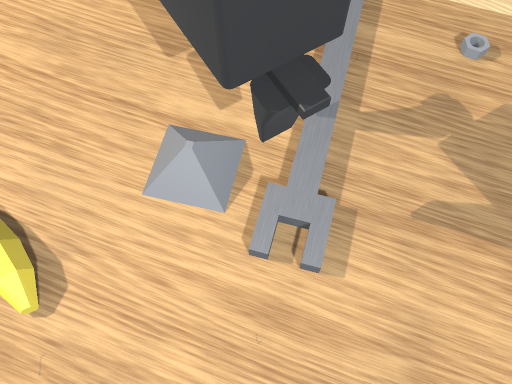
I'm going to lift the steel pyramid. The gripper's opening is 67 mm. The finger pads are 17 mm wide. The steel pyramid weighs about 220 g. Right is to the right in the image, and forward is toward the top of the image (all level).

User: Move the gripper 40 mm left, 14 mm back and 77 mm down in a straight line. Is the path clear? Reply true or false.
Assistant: false
